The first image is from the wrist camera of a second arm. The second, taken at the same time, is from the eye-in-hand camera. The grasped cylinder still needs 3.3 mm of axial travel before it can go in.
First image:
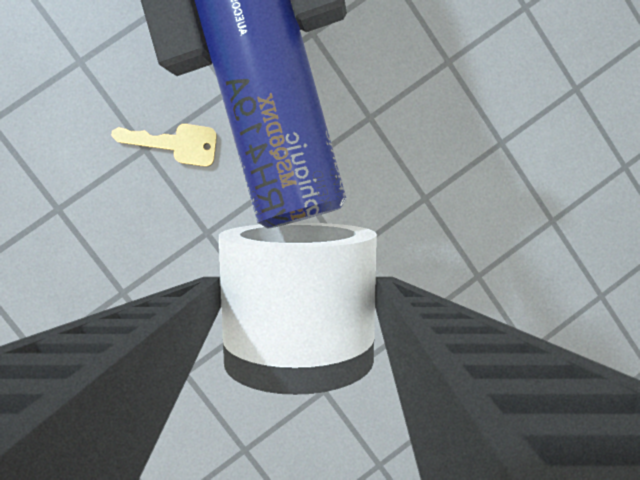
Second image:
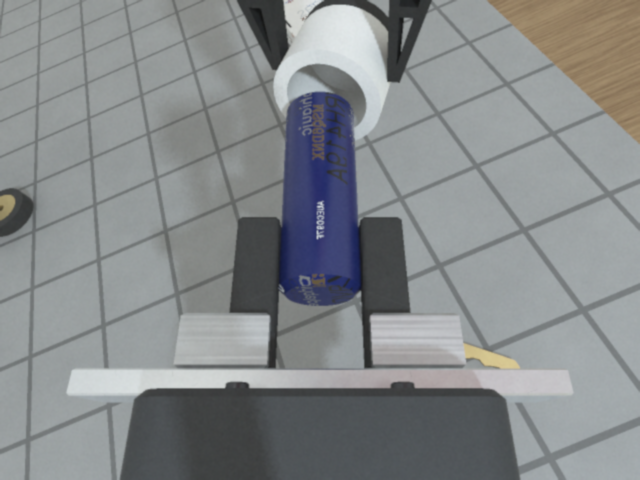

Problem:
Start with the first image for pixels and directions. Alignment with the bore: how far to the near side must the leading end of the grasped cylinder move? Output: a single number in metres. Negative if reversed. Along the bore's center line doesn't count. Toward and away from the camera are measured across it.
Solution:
0.0022

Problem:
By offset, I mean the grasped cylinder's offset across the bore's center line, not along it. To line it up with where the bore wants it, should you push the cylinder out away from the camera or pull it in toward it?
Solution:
Pull in

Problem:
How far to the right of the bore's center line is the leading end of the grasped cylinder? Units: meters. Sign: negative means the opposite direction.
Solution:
0.0015

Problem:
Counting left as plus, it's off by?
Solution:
-1.5 mm

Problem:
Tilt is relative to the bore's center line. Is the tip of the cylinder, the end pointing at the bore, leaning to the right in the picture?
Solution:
Yes

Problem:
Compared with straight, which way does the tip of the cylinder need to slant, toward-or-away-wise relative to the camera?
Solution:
Away from the camera

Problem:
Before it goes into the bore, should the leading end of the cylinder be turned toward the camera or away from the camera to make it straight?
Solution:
away

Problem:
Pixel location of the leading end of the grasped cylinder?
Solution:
(304, 218)

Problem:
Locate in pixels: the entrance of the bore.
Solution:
(298, 233)

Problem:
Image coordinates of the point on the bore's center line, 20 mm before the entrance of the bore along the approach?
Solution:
(297, 150)

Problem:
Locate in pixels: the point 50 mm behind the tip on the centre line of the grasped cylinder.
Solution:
(249, 23)

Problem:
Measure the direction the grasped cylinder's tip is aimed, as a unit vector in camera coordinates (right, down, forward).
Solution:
[0.27, 0.96, 0.02]

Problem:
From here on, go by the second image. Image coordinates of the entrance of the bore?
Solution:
(326, 101)

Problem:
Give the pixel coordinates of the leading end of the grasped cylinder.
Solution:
(320, 112)

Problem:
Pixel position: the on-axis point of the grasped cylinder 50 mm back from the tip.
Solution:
(320, 243)

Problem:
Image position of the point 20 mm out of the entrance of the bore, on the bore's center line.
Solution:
(308, 141)

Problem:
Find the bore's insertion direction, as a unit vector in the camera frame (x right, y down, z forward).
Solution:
[0.28, -0.81, 0.52]

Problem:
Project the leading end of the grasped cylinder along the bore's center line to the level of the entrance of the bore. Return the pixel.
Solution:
(322, 106)

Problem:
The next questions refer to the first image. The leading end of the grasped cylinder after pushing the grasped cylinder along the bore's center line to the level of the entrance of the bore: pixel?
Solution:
(304, 231)

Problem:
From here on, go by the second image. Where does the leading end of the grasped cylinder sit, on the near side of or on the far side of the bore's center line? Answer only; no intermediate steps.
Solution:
far side

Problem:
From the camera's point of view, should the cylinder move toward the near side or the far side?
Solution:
Toward the near side.
